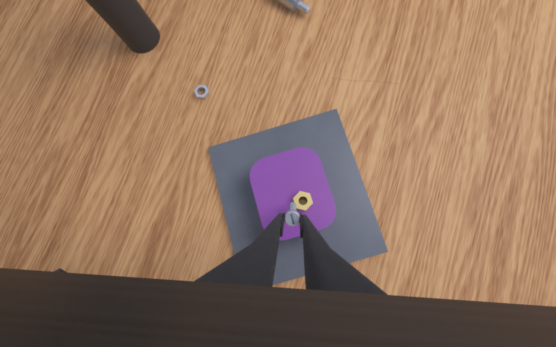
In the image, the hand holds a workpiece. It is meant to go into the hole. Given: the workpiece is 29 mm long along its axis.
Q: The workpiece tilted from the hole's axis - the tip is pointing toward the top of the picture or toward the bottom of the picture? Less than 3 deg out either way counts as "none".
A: Up

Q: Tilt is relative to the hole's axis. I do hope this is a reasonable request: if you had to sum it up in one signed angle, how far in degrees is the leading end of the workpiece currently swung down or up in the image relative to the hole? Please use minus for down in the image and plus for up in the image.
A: +18.4°

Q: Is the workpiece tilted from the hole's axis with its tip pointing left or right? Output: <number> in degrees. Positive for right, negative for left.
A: -0.7

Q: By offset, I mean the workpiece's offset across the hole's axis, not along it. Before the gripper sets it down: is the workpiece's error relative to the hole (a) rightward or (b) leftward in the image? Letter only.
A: b

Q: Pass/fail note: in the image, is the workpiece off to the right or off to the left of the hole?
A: Off to the left

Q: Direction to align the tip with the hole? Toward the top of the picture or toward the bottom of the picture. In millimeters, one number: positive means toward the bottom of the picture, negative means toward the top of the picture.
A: -3

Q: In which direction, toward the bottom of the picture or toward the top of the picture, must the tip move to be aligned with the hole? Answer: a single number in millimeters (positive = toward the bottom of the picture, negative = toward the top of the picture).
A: -3
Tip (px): [292, 205]
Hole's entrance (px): [302, 200]
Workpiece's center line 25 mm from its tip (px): [292, 216]
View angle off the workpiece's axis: 13.2 deg
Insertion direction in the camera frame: [0.08, 0.21, 0.98]
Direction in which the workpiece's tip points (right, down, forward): [0.06, -0.11, 0.99]
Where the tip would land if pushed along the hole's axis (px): [292, 205]
